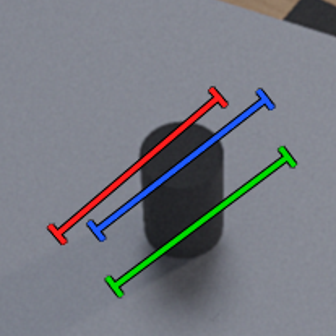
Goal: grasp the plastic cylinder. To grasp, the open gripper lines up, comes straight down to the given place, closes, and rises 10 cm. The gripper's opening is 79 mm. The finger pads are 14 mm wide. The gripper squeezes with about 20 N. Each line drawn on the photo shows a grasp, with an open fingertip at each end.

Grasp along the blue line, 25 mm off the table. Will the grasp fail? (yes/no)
no
